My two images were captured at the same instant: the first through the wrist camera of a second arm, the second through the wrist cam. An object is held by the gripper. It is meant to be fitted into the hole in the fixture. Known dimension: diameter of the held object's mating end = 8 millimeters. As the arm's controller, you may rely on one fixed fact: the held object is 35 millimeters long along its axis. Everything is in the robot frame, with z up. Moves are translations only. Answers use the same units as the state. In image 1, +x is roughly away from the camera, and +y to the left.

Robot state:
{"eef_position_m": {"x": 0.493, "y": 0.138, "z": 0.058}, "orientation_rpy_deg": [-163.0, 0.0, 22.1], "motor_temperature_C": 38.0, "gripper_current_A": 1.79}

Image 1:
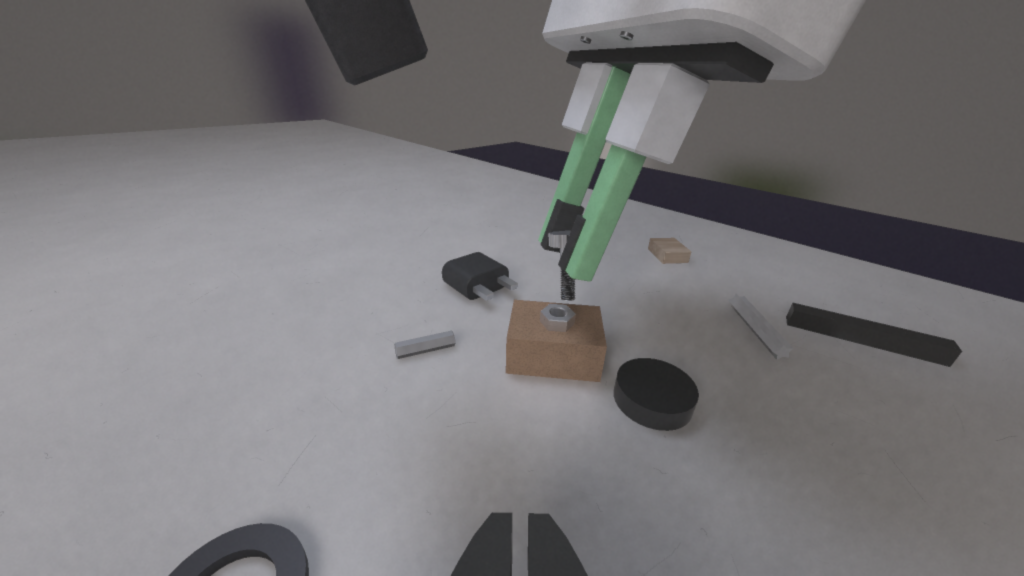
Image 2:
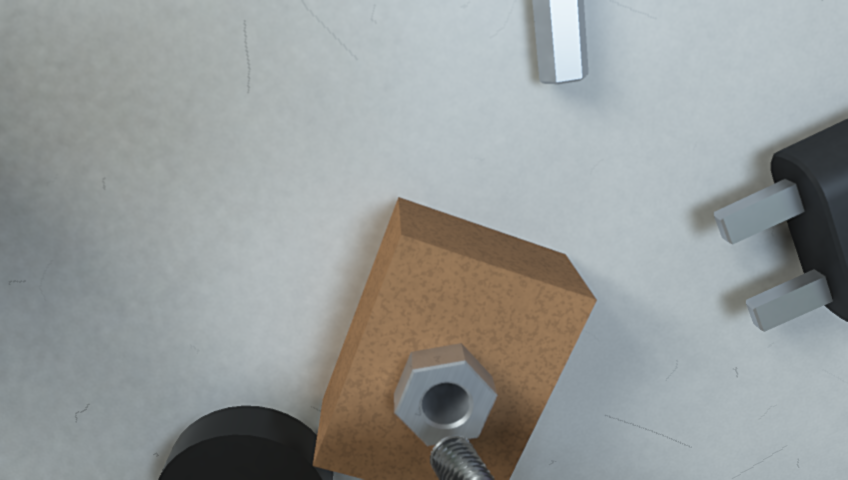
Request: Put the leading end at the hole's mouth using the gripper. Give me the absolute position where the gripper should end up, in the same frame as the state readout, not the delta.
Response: {"x": 0.491, "y": 0.143, "z": 0.051}
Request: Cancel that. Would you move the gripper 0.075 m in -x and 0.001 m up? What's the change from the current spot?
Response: {"x": -0.075, "y": 0.000, "z": 0.001}
